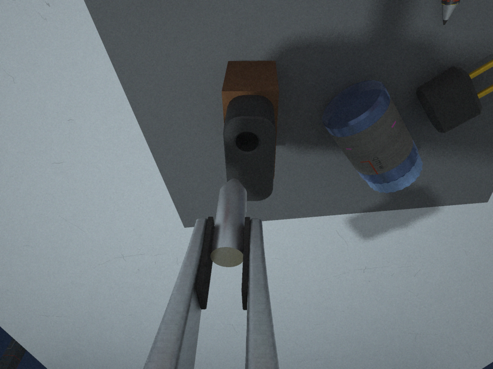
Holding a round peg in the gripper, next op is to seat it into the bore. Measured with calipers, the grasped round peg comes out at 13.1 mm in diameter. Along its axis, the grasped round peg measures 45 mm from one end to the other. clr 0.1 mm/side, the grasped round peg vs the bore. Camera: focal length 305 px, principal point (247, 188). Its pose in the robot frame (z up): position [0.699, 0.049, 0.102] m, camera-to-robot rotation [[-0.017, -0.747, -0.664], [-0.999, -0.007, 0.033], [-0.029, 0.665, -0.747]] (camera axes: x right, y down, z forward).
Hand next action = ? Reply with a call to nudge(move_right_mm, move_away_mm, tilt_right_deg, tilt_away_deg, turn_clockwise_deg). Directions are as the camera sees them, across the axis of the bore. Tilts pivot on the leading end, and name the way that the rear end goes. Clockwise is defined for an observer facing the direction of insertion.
nudge(5.3, -1.9, 0, 0, 0)
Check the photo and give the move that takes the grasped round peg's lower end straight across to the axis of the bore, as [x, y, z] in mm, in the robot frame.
[1.4, -5.4, 0.0]
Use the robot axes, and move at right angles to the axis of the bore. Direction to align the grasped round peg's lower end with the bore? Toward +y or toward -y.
-y
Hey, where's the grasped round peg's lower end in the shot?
(234, 182)
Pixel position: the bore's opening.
(247, 143)
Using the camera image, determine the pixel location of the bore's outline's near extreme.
(247, 133)
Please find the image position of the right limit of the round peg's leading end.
(239, 183)
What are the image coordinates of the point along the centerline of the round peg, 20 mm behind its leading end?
(231, 211)
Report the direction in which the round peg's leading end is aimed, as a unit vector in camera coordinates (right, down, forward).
[0.03, -0.66, 0.75]
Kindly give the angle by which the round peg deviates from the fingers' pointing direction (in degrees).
0
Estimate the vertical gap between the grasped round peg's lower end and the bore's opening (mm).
33.4
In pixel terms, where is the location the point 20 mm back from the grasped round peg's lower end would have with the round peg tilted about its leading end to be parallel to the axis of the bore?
(231, 211)
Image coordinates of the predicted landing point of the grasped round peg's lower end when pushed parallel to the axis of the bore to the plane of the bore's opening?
(237, 145)
